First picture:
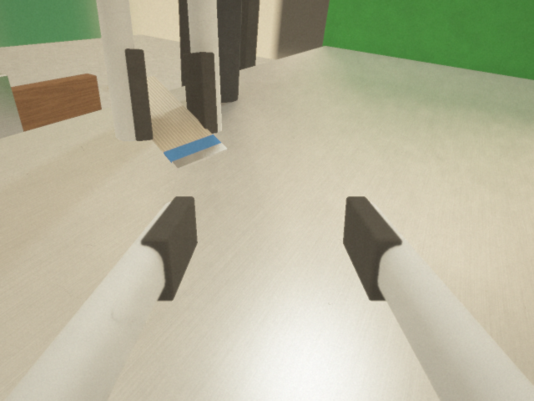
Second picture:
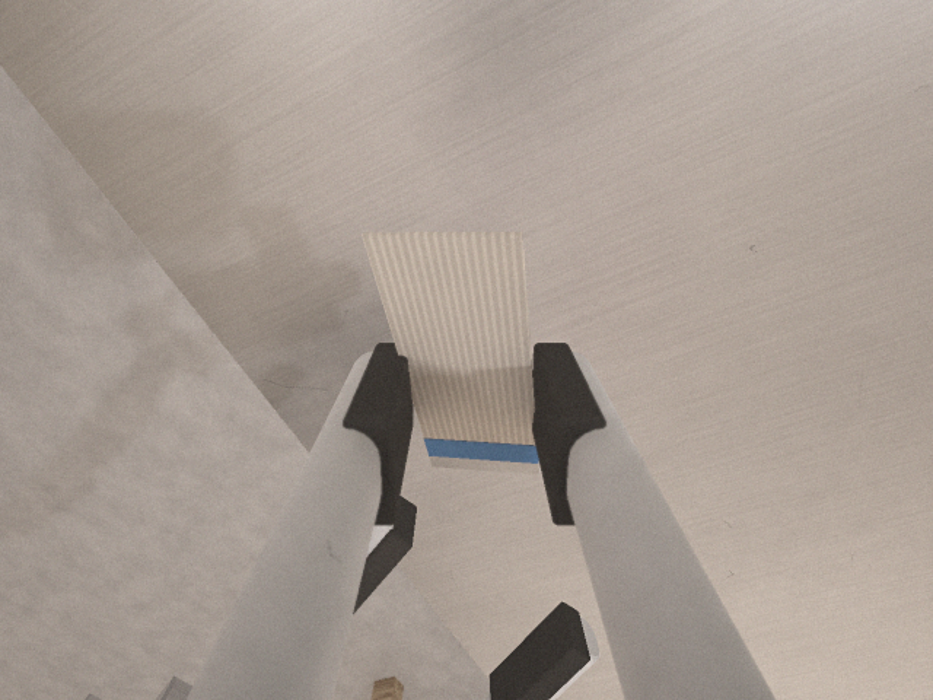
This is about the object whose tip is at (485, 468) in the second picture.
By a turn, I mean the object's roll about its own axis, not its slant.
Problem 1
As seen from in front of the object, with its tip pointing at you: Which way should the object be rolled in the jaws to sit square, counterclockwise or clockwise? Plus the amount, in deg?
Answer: clockwise, 9°
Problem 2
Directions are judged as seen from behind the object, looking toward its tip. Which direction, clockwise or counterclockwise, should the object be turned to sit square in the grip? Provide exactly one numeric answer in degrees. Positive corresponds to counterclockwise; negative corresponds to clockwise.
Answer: 9
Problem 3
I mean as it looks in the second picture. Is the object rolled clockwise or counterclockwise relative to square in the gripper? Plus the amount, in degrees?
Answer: clockwise, 9°
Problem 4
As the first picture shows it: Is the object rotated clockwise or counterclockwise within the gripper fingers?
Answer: counterclockwise
